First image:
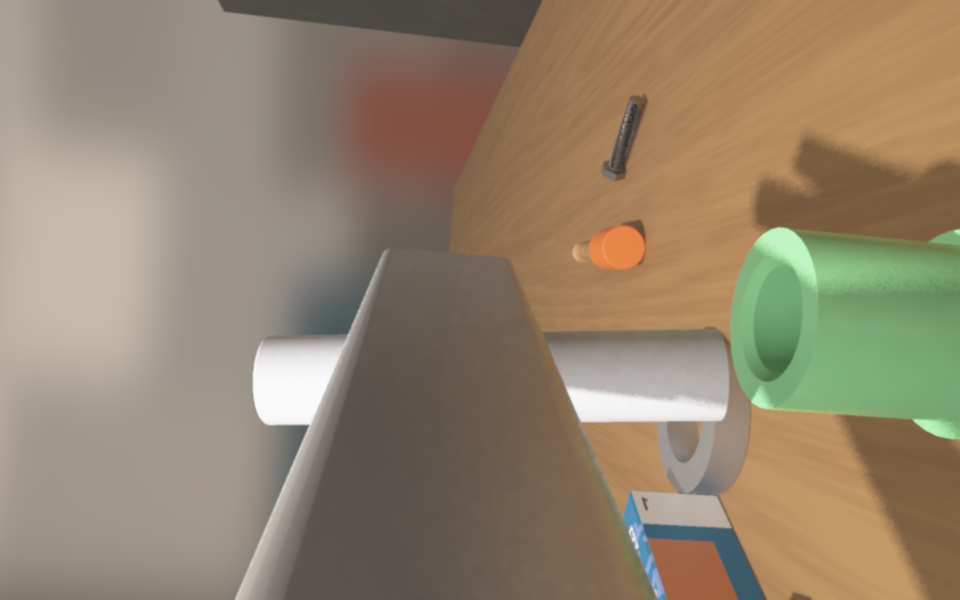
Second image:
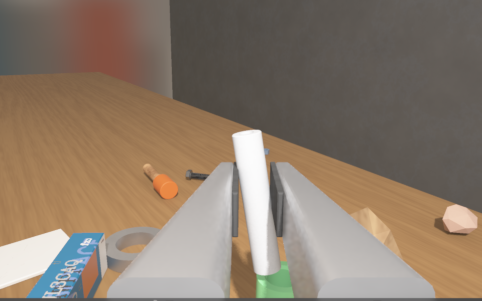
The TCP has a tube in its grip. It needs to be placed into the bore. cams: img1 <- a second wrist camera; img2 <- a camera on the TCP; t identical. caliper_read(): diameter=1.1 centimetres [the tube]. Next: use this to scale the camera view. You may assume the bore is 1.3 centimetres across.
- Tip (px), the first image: (717, 374)
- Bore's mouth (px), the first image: (769, 317)
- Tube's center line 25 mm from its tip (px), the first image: (509, 377)
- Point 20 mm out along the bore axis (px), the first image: (607, 304)
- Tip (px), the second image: (267, 267)
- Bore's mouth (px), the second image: (282, 275)
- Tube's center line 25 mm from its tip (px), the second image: (258, 209)
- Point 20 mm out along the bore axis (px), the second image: (285, 232)
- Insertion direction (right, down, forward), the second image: [-0.02, 0.96, 0.29]
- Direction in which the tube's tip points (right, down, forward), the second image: [0.15, 0.97, 0.20]
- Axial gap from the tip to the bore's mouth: 5.5 mm
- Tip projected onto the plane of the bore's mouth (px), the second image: (266, 279)
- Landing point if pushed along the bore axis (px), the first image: (760, 377)
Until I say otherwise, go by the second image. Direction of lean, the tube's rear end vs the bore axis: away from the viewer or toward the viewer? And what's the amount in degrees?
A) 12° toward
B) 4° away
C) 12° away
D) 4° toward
B
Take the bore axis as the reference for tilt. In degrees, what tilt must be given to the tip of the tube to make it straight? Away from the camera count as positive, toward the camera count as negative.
+4°
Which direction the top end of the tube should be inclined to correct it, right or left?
It should be inclined to the right.
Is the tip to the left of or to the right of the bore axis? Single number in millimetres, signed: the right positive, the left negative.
-6.4
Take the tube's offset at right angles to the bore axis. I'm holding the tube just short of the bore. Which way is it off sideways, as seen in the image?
Left.
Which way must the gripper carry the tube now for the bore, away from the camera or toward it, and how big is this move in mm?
Away from the camera, 3.7 mm.
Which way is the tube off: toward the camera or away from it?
Toward the camera, 3.7 mm.
